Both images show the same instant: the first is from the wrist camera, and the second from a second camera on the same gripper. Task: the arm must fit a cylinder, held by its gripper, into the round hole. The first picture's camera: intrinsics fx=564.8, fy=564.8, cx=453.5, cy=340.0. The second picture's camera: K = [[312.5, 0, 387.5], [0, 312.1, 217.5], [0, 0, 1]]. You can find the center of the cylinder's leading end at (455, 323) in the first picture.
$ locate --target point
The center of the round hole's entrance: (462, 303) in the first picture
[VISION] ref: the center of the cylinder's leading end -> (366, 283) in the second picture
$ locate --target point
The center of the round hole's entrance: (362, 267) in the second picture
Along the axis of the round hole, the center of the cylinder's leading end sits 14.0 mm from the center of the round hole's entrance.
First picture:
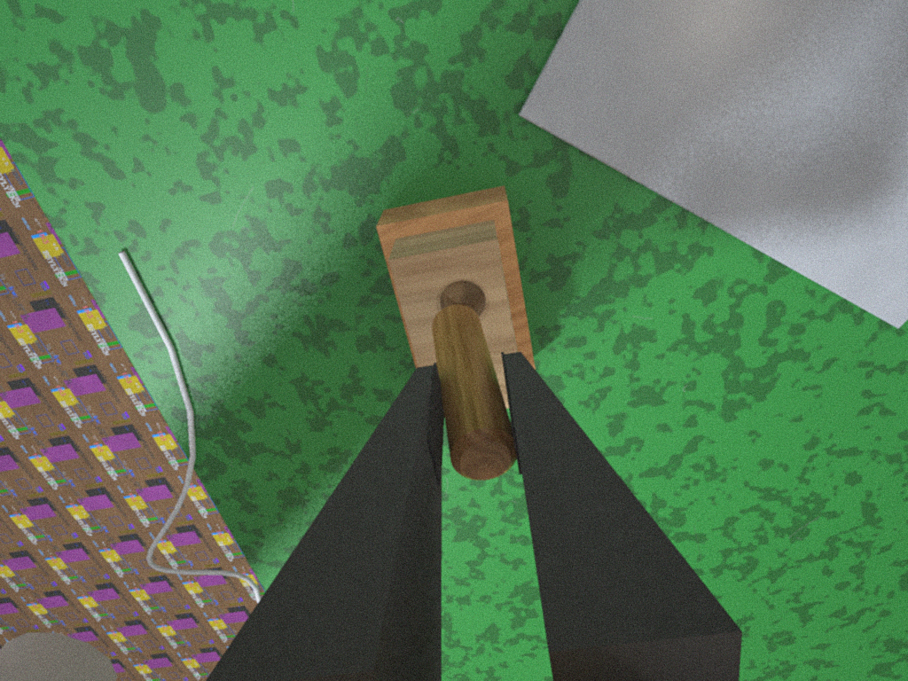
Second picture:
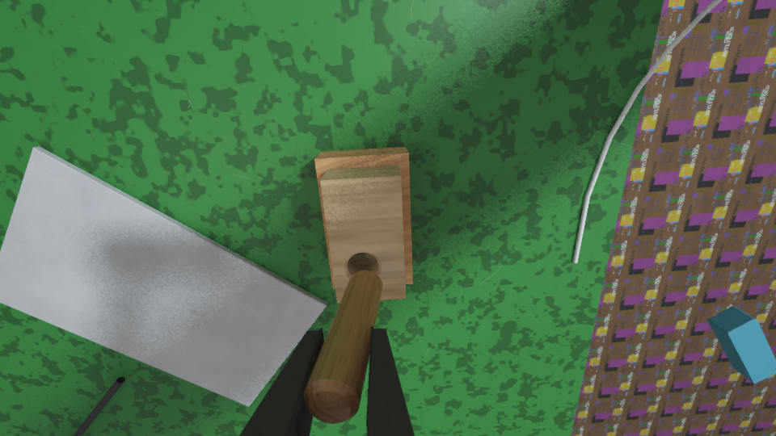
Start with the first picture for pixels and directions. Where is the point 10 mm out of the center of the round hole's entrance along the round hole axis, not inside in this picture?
(462, 316)
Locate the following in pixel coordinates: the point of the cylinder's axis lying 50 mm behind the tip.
(477, 421)
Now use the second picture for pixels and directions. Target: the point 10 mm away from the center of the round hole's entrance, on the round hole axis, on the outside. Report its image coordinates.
(362, 278)
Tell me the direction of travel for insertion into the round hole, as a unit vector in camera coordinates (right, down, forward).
[-0.03, -0.37, 0.93]
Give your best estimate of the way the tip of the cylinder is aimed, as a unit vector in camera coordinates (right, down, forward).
[0.09, -0.32, 0.94]
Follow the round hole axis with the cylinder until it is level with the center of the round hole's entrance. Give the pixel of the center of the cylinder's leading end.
(367, 267)
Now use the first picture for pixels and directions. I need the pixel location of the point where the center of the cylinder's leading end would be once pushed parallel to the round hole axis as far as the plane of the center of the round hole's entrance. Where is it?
(456, 304)
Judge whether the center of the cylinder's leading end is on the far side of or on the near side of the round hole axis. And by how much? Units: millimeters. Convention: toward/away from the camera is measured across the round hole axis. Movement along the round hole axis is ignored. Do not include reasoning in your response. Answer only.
Far side, 1 mm
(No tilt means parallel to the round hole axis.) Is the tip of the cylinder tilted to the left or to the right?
The tip is tilted to the left.
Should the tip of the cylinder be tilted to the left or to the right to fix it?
The tip should be tilted to the right.
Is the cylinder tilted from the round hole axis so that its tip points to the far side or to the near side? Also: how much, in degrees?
Near side, 1°
